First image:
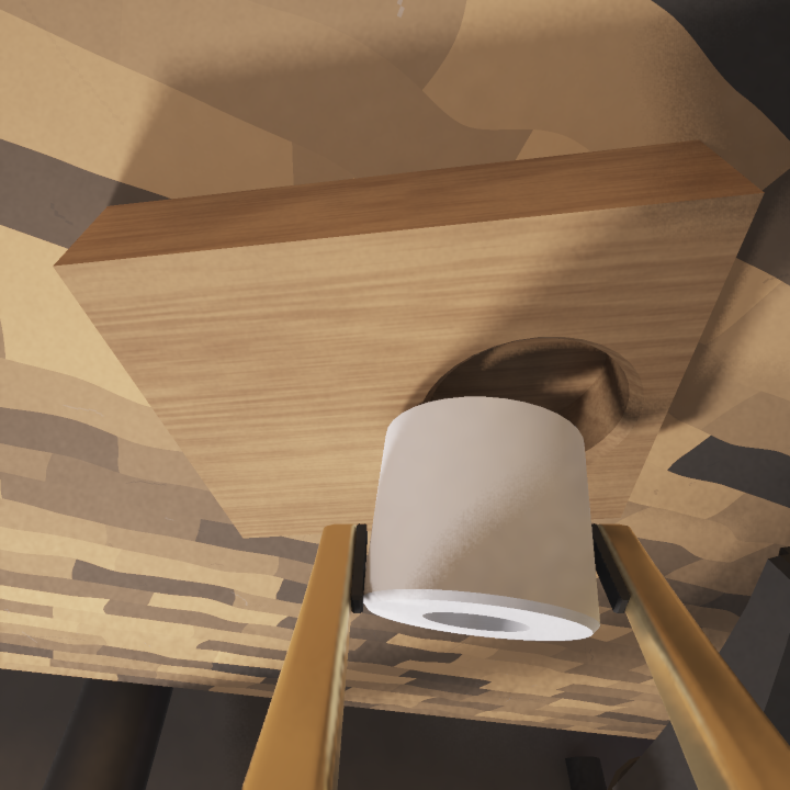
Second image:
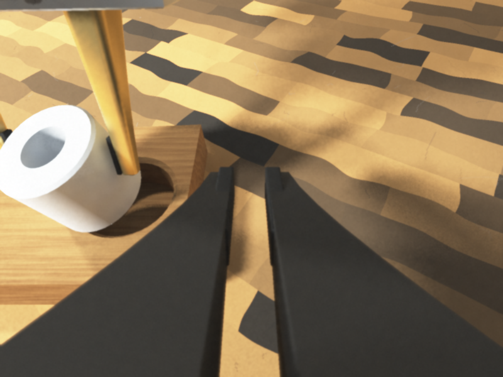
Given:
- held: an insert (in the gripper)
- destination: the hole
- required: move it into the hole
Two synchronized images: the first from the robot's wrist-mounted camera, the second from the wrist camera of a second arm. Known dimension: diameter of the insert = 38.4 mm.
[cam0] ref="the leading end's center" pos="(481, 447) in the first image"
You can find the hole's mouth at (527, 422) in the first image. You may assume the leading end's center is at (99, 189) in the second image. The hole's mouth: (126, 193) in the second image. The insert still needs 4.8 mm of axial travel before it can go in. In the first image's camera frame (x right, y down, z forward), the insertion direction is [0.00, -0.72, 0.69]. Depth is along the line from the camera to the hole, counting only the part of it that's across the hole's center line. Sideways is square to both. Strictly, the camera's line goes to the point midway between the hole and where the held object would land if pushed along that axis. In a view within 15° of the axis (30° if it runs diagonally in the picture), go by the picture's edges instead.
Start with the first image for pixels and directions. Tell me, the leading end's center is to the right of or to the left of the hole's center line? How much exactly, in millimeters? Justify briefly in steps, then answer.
Leading end at (481, 447), hole at (527, 422)
Gap along the axis ≈ 4.8 mm
Pushed straight in, it lands at (478, 429)
Its miss has a component of 49.0 px to the left
Scale that way ≈ 4.99 px/mm
Offset = 49.0 / 4.99 = 9.8 mm
Final answer: 9.8 mm left
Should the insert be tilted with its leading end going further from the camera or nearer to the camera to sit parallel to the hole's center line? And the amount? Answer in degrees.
10° further
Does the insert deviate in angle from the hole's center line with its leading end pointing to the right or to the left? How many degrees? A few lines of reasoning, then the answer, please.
Leading end at (481, 447)
30 mm back along its center line: (475, 609)
If it were straight, that would be at (505, 600)
The difference has a component of 33.2 px to the left
At about 6.22 px/mm, that's 33.2 / 6.22 = 5.3 mm
Its rear end leans asin(5.3 / 30) = 10° that way, so its leading end points to the right
Final answer: 10° right
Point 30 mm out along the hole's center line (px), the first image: (562, 564)
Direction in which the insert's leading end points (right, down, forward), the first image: [0.12, -0.84, 0.52]
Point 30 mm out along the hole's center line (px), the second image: (97, 142)
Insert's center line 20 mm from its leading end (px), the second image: (66, 164)
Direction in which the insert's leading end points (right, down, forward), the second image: [0.23, 0.46, 0.86]
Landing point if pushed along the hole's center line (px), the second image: (103, 196)
